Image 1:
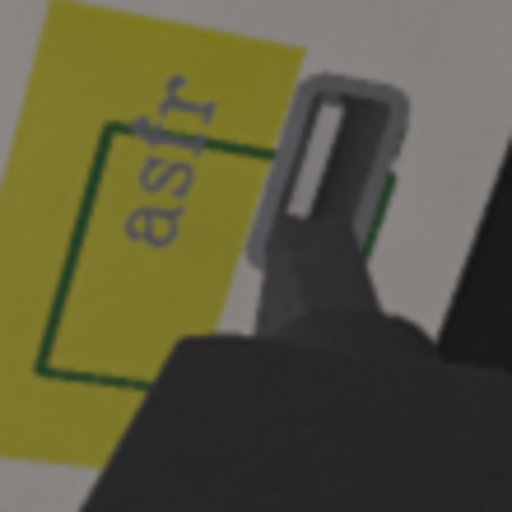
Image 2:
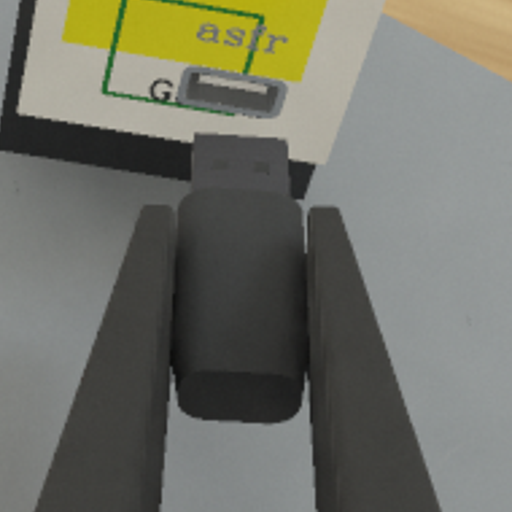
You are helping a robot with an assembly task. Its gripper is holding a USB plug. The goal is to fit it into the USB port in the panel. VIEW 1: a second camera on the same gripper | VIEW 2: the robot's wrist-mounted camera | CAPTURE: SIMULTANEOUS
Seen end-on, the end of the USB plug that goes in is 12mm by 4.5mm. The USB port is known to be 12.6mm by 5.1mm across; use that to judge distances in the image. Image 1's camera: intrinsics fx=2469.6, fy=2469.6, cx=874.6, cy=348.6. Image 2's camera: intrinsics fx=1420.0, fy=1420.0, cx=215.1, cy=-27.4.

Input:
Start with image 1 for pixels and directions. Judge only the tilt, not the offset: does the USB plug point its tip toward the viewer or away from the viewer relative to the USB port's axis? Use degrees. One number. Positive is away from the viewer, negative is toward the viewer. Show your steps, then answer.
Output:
If it were straight, the USB plug would be seen about 35° from end-on
It's seen about 35° from end-on
Its tail end leans 35 - 35 = 0°
So: 0

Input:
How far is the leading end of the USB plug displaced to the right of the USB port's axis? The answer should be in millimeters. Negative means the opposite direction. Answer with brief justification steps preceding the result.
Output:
Tip at (296, 301), USB port at (327, 179)
Gap along the axis ≈ 15.5 mm
Pushed straight in, it lands at (256, 166)
Its miss has a component of 63.2 px to the left
Scale that way ≈ 16.11 px/mm
Offset = 63.2 / 16.11 = 3.9 mm
So: -3.9

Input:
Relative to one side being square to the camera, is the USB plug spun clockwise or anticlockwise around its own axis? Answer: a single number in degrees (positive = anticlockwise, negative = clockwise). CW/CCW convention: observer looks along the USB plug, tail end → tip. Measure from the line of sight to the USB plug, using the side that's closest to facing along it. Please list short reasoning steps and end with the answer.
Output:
Across its tip, its midline runs from (257, 300) to (335, 303)
Square to the camera, that would run from (258, 312) to (334, 291)
So it's rolled about 22° clockwise
So: -22

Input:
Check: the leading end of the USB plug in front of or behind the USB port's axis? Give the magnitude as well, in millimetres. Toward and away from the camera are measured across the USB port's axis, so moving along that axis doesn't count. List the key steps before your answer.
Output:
Image 1: tip at (296, 301), USB port at (327, 179)
Image 2: tip at (239, 146), USB port at (231, 92)
Let g be the gap along the axis, d the offset away from image 1's camera, and s the offset to the right in image 1
s ≈ -3.9 mm
In image 1 it looks 6.2 mm out along the axis: 0.54 g + 0.84 d + 0.02 s = 6.2
In image 2 it looks 1.0 mm across the axis (right is positive): -0.95 d + 0.31 s = 1.0
Solving: g = 15.2 mm, d = -2.3 mm
So: in front, 2.3 mm

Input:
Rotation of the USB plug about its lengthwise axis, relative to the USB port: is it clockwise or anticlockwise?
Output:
anticlockwise

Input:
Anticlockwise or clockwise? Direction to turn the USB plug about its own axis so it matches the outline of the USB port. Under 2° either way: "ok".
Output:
clockwise
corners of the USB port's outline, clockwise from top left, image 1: (316, 87), (394, 102), (337, 267), (261, 255)
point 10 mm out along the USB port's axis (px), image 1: (355, 264)
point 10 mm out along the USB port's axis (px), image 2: (231, 142)
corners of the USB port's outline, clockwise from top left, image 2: (191, 71), (280, 86), (271, 113), (184, 98)
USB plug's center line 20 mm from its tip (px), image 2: (239, 266)
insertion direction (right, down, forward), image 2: [0.02, -0.60, 0.80]
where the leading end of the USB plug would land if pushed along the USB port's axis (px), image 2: (239, 68)
